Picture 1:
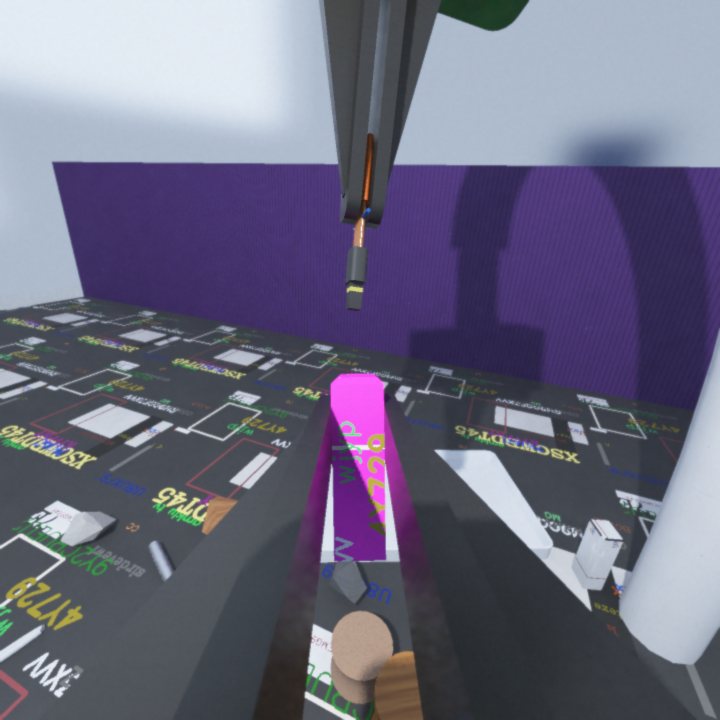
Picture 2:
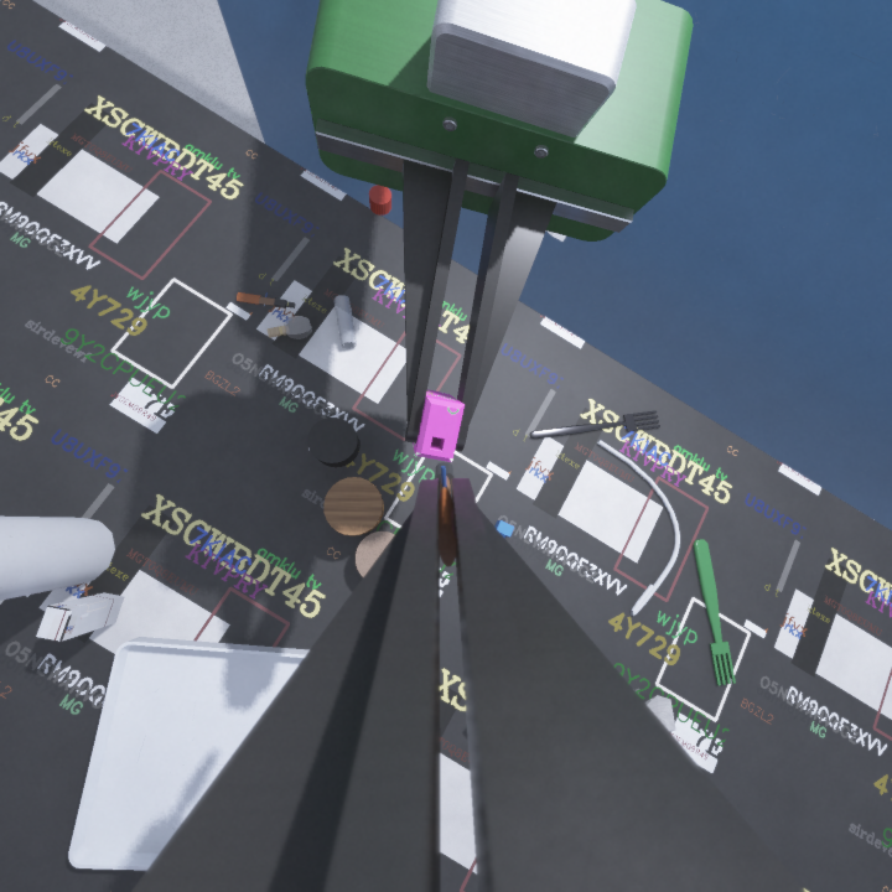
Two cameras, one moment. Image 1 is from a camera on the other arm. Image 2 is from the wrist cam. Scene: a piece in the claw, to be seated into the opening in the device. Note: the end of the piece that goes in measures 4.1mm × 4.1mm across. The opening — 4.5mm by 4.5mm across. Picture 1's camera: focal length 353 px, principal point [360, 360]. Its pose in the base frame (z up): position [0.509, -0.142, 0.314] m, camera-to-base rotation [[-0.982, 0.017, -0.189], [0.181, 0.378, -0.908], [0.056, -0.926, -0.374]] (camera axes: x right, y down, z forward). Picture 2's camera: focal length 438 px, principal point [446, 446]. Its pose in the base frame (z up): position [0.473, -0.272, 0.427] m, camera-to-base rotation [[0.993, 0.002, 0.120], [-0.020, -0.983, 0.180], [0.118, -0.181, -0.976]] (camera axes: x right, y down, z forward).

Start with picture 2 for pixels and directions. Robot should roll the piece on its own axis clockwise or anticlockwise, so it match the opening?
clockwise
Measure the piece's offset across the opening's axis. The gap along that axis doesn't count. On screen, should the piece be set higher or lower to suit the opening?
higher
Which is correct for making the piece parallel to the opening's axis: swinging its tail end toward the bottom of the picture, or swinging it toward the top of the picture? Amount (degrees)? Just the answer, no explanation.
up, 1°
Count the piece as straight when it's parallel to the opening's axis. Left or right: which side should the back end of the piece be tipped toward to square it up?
Right
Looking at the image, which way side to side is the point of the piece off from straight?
Right
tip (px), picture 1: [353, 309]
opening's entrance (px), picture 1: [357, 374]
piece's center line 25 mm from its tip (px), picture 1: [359, 233]
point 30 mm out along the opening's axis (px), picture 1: [355, 279]
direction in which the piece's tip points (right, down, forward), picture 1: [-0.08, 1.00, -0.04]
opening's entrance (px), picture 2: [437, 443]
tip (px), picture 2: [444, 468]
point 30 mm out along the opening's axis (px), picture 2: [447, 463]
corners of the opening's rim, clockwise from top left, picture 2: [432, 436], [444, 439], [442, 450], [430, 448]
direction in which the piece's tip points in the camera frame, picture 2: [-0.01, -0.23, 0.97]
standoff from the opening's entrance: 21.0 mm
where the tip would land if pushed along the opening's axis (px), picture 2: [438, 453]
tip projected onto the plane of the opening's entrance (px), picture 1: [354, 374]
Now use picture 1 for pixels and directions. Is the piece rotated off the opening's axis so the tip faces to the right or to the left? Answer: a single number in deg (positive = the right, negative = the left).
-6
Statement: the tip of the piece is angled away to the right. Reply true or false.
false
